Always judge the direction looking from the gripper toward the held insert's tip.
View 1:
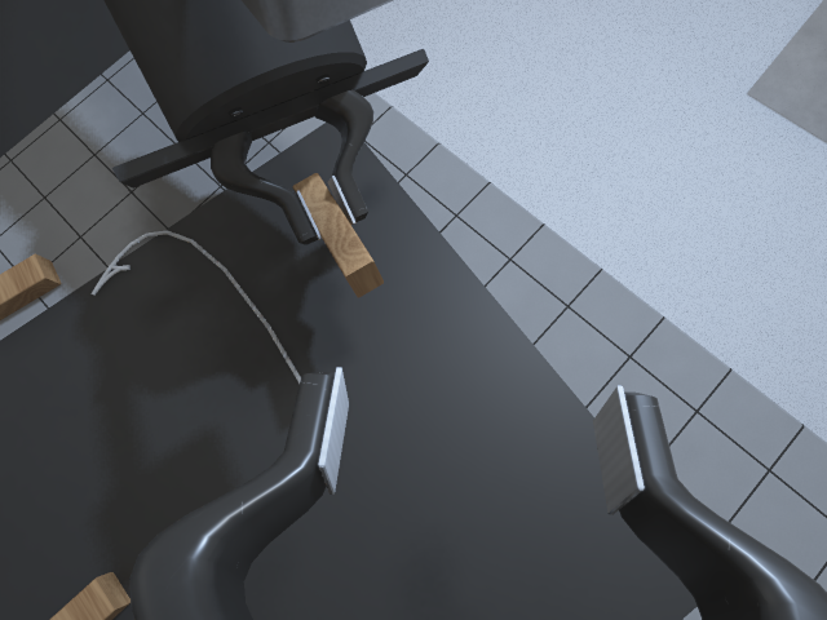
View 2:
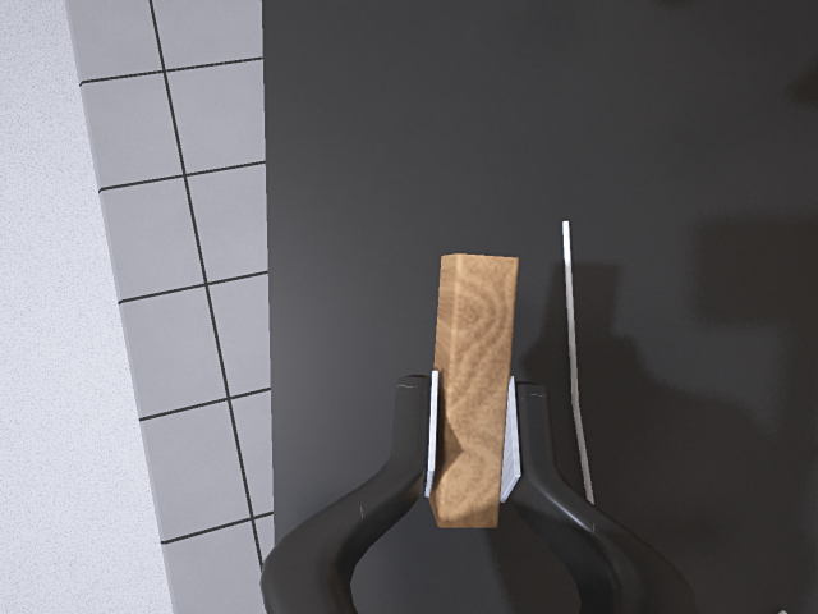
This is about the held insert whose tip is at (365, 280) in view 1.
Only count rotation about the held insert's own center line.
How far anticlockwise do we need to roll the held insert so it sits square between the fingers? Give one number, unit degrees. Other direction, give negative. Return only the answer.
8.7
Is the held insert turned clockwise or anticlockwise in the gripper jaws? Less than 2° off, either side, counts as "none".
Clockwise
